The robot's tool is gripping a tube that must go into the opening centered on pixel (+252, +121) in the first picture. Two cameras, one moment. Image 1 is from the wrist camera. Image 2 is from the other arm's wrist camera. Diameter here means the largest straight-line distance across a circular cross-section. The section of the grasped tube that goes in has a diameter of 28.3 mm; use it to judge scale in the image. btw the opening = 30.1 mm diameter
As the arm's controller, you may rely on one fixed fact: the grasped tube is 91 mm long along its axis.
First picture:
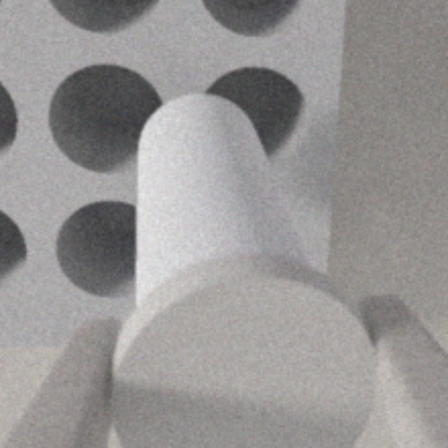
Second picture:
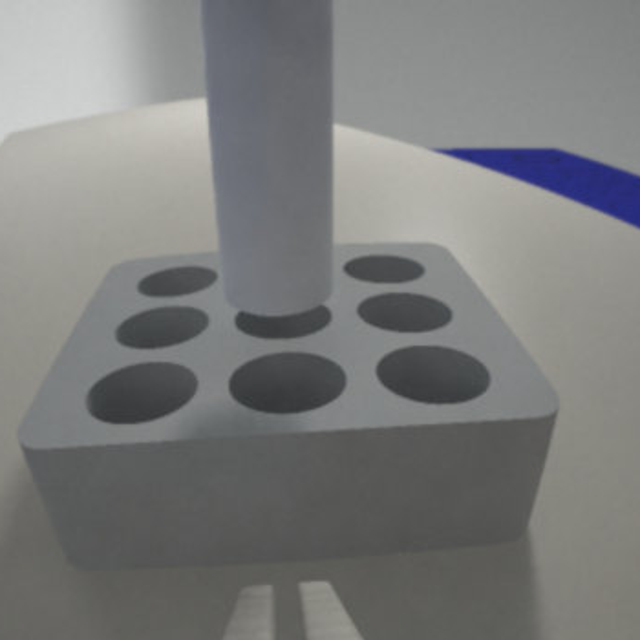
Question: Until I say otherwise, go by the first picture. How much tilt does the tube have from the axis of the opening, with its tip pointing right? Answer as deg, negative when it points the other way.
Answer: -5

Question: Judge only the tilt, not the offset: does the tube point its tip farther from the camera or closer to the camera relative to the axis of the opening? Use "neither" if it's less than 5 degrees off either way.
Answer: neither
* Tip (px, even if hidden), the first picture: (198, 149)
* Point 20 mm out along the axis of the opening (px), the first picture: (257, 148)
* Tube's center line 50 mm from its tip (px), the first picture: (218, 246)
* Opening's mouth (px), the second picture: (287, 380)
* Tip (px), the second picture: (278, 291)
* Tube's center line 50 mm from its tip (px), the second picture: (269, 98)
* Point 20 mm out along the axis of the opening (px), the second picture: (283, 308)
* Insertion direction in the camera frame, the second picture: [0.03, 0.80, 0.60]
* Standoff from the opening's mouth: 18.5 mm
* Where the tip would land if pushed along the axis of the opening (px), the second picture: (282, 354)
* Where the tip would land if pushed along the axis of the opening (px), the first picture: (199, 124)
